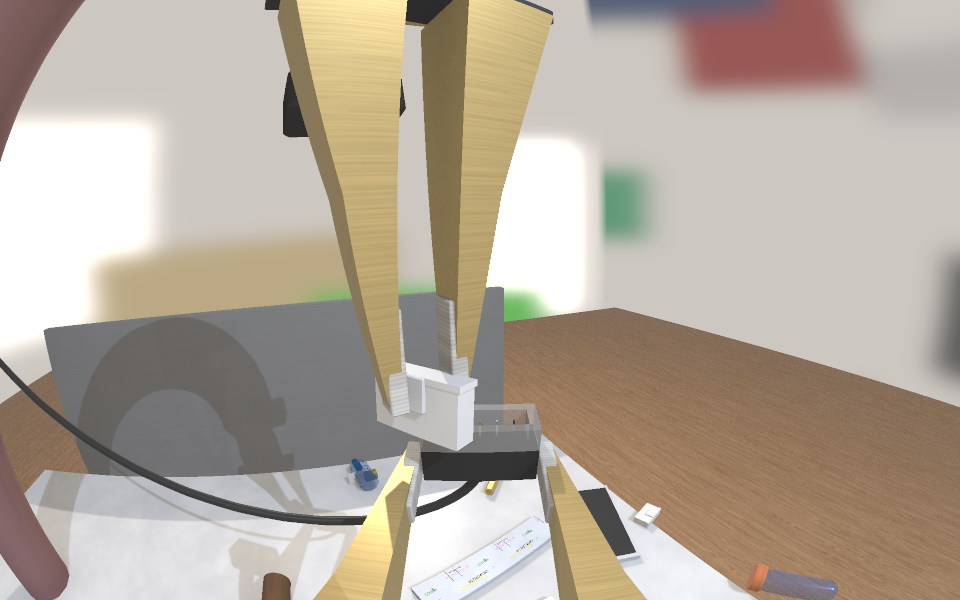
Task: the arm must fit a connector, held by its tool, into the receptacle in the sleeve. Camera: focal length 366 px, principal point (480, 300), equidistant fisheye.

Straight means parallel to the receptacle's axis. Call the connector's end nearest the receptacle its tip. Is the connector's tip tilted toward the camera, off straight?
Yes.
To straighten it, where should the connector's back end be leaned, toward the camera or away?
It should be leaned toward the camera.
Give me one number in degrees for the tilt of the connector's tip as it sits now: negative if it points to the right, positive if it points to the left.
+3°
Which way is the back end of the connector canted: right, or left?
It's canted right.
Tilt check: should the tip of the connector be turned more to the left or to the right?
right
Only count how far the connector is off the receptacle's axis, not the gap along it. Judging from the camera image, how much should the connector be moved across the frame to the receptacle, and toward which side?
19.4 mm toward the right
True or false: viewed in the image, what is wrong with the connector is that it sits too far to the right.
False
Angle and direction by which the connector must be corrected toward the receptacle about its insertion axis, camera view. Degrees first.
32° counterclockwise
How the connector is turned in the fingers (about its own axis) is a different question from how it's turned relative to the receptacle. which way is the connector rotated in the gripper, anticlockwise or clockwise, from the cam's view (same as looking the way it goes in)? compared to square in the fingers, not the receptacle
anticlockwise
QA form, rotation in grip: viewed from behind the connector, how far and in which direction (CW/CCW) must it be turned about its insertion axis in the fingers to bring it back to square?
26° CW
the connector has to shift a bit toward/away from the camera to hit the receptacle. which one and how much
away, 9.7 mm
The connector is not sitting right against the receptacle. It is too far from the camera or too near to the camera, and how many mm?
Too near to the camera, by 9.7 mm.
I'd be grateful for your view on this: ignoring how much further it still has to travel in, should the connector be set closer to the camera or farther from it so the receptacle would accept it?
farther
